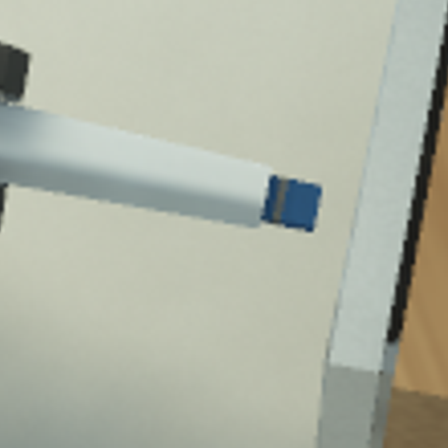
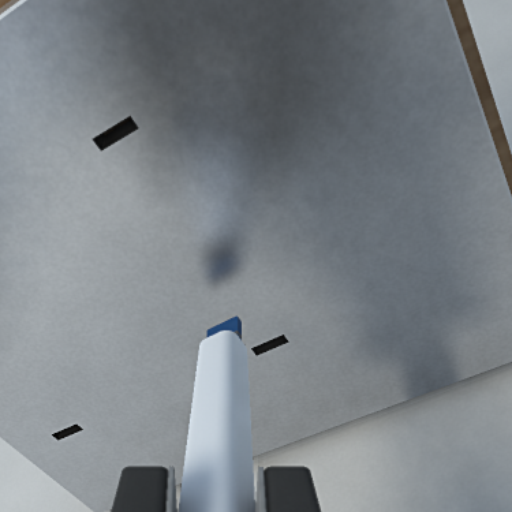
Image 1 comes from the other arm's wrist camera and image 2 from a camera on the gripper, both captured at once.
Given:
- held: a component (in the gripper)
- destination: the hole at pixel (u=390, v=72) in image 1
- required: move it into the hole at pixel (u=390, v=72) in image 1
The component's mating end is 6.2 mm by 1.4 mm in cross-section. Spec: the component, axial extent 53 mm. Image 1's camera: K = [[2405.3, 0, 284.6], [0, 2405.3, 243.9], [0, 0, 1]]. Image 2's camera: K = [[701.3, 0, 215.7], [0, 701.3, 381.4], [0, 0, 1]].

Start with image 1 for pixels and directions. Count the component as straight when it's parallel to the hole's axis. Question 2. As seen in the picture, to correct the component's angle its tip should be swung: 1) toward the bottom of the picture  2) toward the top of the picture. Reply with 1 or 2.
2
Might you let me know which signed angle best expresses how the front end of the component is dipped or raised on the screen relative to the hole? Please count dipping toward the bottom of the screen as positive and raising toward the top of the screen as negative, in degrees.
+2°
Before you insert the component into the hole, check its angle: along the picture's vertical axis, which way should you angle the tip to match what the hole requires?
Up
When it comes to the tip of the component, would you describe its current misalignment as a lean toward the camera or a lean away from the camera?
Away
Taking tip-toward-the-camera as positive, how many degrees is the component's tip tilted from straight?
-4 degrees
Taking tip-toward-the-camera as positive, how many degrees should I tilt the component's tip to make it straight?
4 degrees
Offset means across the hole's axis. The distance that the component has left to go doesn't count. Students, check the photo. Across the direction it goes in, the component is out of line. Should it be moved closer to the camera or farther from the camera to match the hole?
Closer
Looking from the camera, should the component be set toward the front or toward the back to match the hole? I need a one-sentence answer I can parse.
It should be set toward the front.
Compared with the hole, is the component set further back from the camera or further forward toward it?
Further back
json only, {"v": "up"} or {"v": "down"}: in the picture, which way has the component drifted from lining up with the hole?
{"v": "down"}
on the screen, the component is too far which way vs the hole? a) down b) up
a
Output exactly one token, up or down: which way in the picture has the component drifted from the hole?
down
